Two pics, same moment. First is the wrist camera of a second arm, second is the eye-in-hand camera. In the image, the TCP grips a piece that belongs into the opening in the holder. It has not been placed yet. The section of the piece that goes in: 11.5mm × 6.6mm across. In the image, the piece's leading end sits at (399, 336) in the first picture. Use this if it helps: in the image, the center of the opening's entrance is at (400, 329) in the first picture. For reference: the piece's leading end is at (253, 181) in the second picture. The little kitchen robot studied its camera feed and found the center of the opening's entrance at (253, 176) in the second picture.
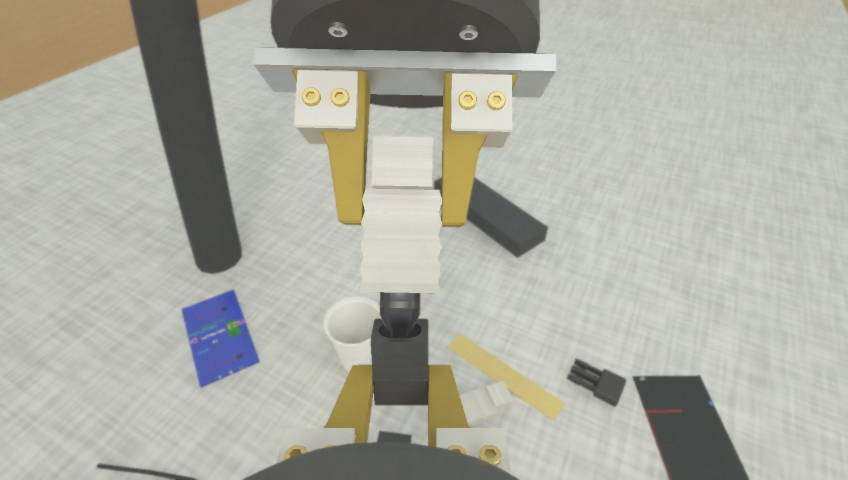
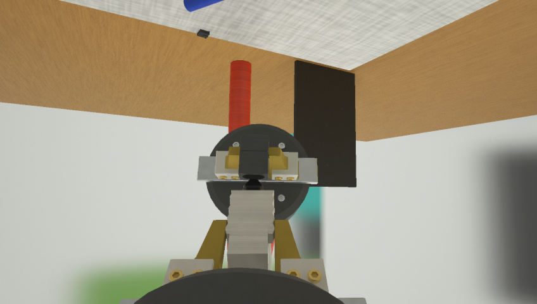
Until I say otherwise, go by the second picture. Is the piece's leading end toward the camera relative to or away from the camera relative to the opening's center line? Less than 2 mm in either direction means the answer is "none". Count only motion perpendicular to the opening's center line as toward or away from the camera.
Away

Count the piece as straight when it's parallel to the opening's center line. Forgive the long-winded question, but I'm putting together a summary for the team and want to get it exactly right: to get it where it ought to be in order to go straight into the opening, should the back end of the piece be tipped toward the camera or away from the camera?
Away

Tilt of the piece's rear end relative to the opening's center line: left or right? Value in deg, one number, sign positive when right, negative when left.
-0.9

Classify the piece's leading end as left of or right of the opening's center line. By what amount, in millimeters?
0 mm

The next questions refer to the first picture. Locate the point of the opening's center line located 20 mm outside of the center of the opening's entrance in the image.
(398, 269)

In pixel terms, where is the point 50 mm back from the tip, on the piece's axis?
(403, 162)

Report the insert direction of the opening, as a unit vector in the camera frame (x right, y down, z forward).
[0.00, 0.91, 0.42]

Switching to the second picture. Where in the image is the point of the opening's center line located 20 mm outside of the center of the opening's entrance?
(251, 212)

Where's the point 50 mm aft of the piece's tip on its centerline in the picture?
(248, 254)

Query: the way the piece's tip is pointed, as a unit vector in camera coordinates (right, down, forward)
[-0.01, -0.55, 0.84]

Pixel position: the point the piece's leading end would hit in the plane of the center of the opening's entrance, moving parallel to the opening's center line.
(253, 179)

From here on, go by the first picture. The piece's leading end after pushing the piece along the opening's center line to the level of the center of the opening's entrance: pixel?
(399, 339)

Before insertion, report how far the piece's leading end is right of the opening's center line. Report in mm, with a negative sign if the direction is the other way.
0

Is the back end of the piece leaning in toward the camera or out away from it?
away
